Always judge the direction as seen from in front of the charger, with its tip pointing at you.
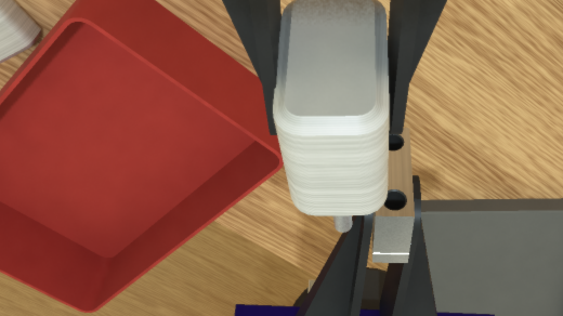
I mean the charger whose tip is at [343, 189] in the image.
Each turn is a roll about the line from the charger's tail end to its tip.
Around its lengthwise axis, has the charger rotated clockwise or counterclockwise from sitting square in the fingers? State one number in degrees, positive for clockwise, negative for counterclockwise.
-2
